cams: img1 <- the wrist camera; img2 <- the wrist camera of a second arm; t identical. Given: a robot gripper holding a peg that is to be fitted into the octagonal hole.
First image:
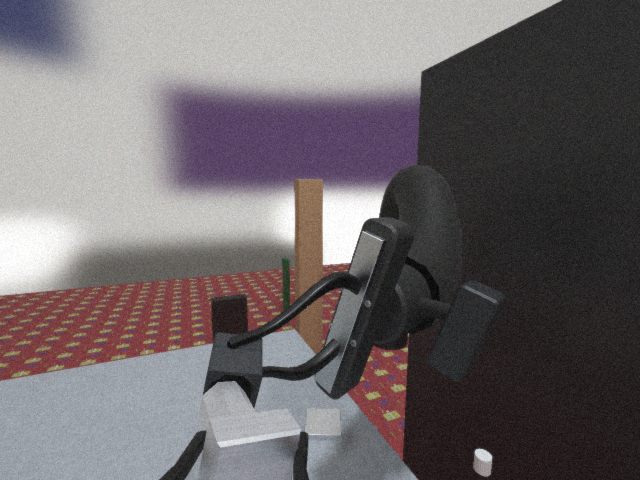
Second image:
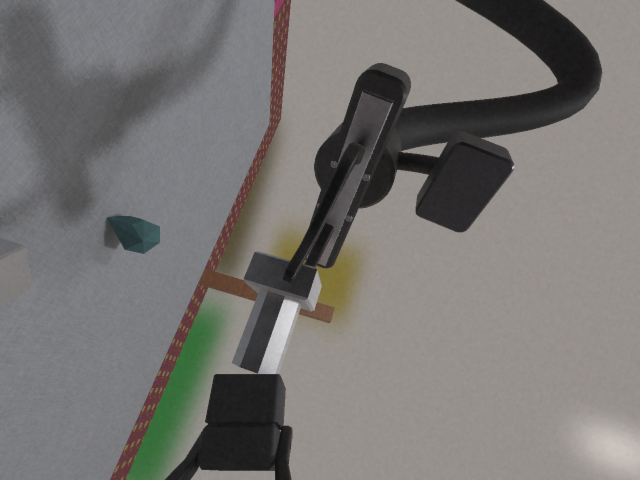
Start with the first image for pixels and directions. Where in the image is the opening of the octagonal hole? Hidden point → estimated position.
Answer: (231, 393)
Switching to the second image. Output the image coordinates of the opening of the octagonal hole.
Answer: (252, 381)
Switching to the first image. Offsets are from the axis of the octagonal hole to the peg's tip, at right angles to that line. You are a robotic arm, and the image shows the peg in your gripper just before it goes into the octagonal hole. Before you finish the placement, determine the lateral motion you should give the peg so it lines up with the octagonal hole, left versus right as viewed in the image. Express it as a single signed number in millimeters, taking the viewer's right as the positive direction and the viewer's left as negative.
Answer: +3.2 mm
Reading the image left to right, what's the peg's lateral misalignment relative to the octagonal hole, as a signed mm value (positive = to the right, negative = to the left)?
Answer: -3.2 mm
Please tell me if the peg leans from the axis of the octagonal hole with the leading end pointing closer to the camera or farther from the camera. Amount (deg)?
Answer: 17 degrees farther
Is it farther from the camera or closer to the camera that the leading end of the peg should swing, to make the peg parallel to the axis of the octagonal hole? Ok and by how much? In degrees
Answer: 17 degrees closer
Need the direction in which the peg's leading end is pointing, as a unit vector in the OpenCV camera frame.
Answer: [-0.49, -0.09, 0.87]
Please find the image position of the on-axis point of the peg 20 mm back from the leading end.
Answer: (234, 431)
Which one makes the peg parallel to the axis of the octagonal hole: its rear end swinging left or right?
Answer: left
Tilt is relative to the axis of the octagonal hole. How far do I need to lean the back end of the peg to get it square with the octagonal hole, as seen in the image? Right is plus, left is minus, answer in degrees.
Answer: -17°
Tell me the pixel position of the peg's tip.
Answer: (222, 402)
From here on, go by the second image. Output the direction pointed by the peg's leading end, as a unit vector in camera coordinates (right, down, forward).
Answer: [-0.30, 0.89, -0.34]
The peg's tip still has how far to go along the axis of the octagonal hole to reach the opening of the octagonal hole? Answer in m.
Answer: 0.0050 m
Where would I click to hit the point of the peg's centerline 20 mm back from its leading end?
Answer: (272, 321)
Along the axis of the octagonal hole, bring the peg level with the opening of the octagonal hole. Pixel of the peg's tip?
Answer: (253, 383)
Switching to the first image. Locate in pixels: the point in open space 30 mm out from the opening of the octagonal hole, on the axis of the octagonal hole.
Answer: (224, 459)
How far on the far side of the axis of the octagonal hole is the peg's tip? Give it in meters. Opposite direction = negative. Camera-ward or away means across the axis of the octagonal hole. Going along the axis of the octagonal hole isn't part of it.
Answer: -0.0001
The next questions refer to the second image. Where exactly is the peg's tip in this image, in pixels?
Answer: (255, 370)
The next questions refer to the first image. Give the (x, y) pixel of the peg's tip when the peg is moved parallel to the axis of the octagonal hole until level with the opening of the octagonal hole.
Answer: (223, 393)
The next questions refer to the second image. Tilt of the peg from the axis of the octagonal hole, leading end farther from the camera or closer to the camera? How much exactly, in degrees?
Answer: 19 degrees farther
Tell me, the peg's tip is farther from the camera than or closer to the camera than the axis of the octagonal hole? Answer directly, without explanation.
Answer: farther
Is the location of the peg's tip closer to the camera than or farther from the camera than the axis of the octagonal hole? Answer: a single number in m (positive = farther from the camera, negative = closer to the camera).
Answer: 0.0032
